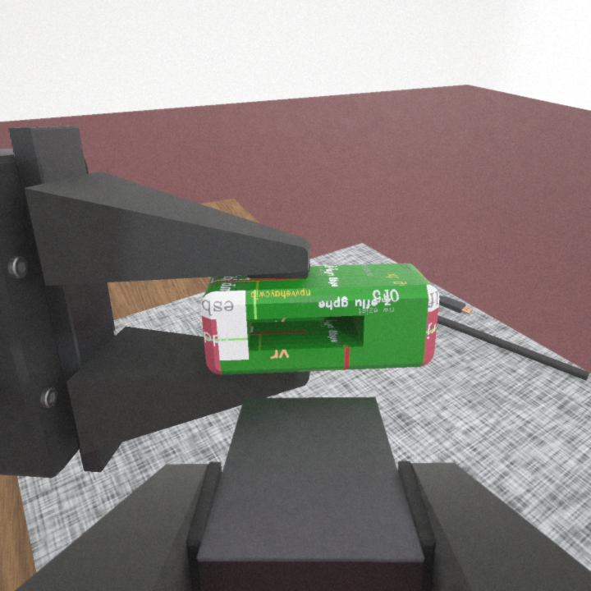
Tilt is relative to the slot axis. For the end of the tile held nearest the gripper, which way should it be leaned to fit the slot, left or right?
right
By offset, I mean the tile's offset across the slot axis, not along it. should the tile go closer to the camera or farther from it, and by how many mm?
closer to the camera, 7.7 mm
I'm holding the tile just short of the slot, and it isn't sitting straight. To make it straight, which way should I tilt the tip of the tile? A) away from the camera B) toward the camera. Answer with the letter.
B
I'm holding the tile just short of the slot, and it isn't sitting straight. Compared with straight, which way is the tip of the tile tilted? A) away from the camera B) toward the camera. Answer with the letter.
A
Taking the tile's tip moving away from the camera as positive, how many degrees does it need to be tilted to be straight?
-7°
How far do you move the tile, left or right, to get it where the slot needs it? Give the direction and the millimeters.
1.5 mm right
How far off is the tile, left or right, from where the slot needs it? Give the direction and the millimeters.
1.5 mm left
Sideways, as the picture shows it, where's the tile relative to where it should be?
Too far left
